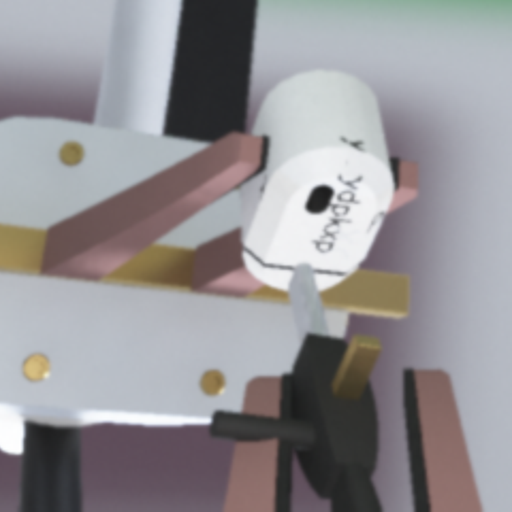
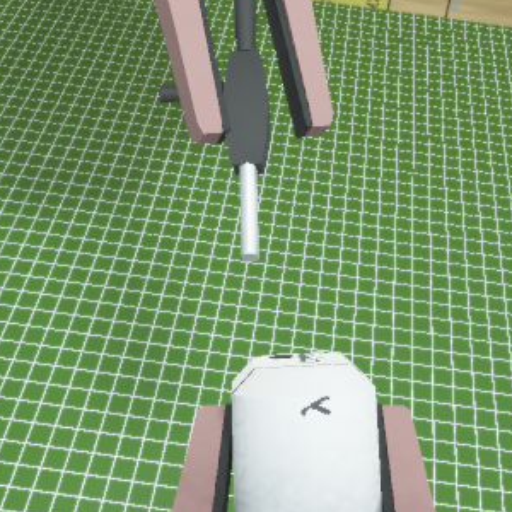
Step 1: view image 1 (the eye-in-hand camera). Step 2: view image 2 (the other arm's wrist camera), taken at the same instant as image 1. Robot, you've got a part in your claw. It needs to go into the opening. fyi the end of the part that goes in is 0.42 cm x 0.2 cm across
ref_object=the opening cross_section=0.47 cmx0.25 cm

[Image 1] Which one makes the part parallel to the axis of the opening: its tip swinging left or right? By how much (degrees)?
right, 5°

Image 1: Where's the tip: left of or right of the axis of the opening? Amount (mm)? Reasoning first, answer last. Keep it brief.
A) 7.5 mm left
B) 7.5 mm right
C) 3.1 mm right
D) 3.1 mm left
Tip at (299, 277), opening at (319, 199)
Gap along the axis ≈ 11.8 mm
Pushed straight in, it lands at (291, 195)
Its miss has a component of 27.1 px left
Scale that way ≈ 8.69 px/mm
Offset = 27.1 / 8.69 = 3.1 mm
So: D

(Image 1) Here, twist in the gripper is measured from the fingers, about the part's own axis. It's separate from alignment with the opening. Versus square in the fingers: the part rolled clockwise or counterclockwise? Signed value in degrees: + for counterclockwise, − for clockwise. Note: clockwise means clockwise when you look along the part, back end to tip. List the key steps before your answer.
Across its tip, its midline runs from (291, 275) to (308, 278)
Square in the fingers, that would run from (290, 278) to (309, 275)
So it's rolled about 22° clockwise
So: -22

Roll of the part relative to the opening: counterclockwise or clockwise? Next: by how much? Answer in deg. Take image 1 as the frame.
clockwise, 5°

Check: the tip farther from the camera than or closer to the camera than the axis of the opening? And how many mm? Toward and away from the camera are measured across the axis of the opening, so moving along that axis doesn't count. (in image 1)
closer, 1.3 mm

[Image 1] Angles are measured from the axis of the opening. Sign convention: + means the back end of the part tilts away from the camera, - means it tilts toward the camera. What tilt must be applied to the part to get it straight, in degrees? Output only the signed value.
+12

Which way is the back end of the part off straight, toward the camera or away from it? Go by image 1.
Toward the camera, by 12°.
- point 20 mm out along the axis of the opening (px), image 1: (337, 345)
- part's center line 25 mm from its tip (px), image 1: (343, 461)
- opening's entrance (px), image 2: (281, 356)
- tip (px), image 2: (250, 257)
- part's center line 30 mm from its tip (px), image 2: (245, 40)
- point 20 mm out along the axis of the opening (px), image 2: (275, 189)
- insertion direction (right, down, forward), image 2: [0.04, 0.98, -0.20]
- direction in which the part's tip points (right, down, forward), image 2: [0.04, 0.91, -0.41]
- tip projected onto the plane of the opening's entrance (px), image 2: (252, 358)

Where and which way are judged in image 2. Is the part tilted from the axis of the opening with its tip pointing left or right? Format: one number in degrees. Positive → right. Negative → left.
0
